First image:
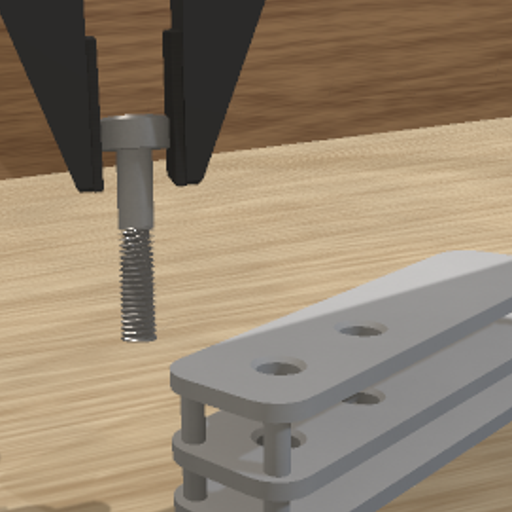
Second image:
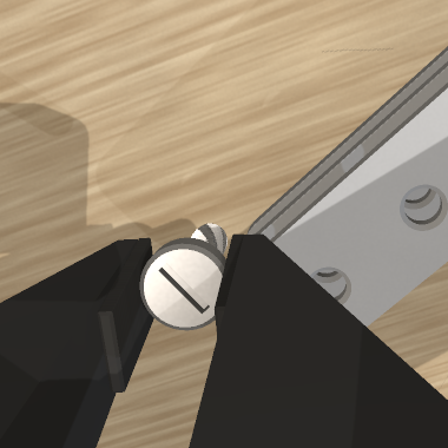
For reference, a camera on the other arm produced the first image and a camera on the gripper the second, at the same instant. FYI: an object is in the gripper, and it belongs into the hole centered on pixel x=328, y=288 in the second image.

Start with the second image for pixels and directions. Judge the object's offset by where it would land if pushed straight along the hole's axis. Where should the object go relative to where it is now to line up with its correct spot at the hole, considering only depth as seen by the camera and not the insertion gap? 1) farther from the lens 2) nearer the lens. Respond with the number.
1

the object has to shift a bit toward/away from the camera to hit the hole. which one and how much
away, 10.0 mm

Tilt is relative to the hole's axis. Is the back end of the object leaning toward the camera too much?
Yes

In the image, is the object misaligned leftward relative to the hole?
Yes

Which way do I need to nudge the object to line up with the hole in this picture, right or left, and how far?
Right, 28.6 mm

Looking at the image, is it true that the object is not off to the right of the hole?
Yes
